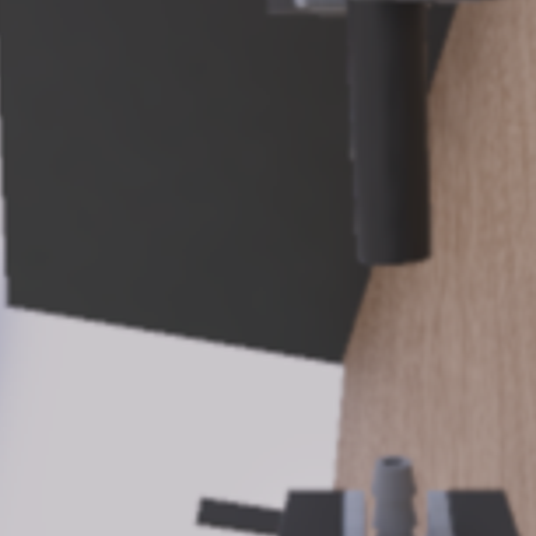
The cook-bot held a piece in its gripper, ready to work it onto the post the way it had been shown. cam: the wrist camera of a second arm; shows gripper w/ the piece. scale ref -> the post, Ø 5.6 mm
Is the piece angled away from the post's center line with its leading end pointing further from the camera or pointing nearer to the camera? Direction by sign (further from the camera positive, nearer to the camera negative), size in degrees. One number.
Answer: 2
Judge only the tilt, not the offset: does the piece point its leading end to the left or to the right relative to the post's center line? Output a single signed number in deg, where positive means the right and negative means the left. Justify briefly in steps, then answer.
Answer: Leading end at (395, 258)
20 mm back along its center line: (388, 89)
If it were straight, that would be at (391, 88)
The difference has a component of 2.3 px to the left
At about 8.63 px/mm, that's 2.3 / 8.63 = 0.3 mm
Its back end leans asin(0.3 / 20) = 1° that way, so its leading end points to the right
So: 1
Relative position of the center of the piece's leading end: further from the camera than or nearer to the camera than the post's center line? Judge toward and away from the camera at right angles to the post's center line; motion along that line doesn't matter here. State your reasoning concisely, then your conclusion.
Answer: Leading end at (395, 258), post at (393, 461)
Gap along the axis ≈ 24.2 mm
Pushed straight on, it lands at (400, 453)
Its miss has a component of 8.5 px further from the camera
Scale that way ≈ 2.9 px/mm
Offset = 8.5 / 2.9 = 2.9 mm
So: further
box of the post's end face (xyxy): [374, 455, 411, 468]
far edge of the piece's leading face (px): (395, 251)
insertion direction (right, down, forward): [0.03, 0.99, 0.15]
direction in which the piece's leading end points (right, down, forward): [0.05, 0.98, 0.18]
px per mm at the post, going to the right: 8.4
